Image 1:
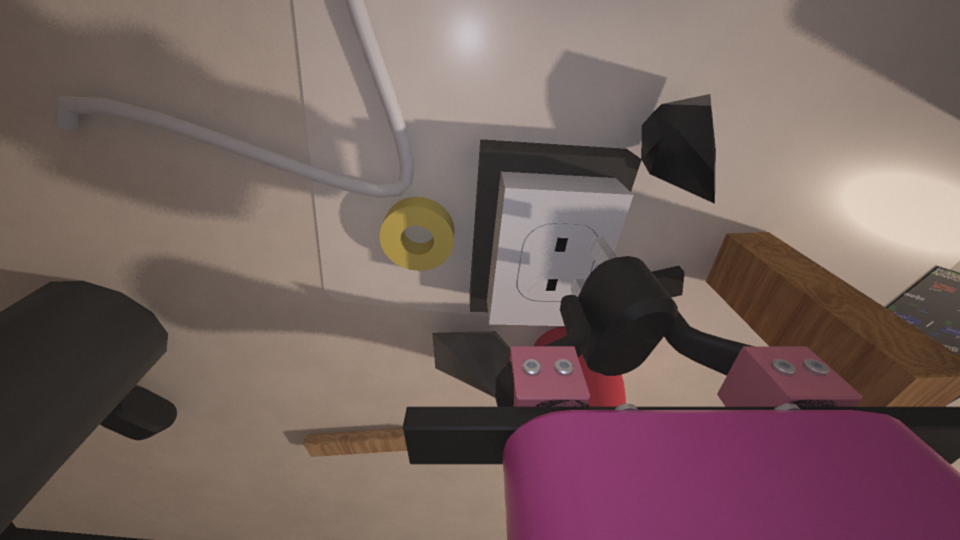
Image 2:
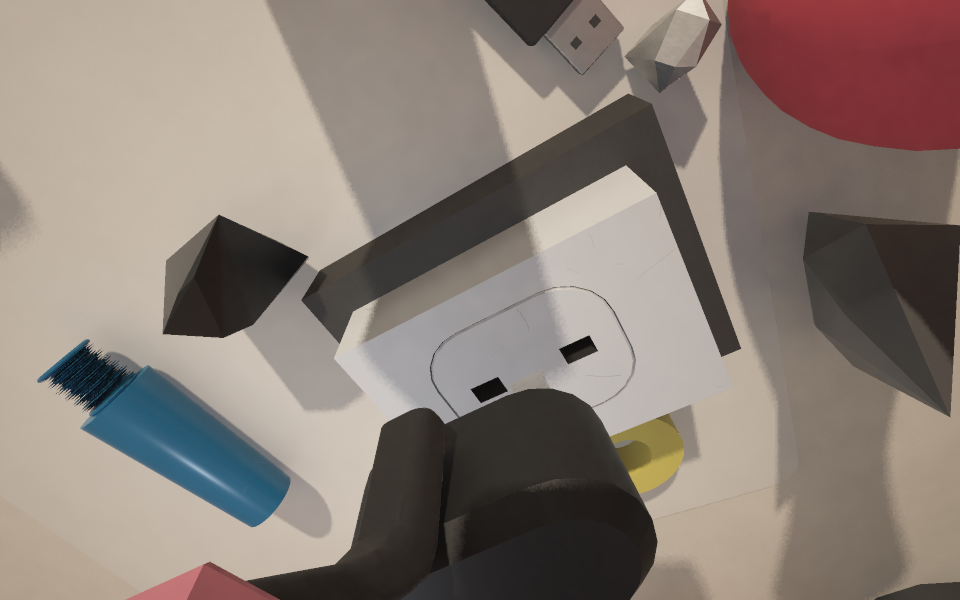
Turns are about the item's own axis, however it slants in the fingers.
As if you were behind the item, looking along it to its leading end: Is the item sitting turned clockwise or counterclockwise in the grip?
Clockwise
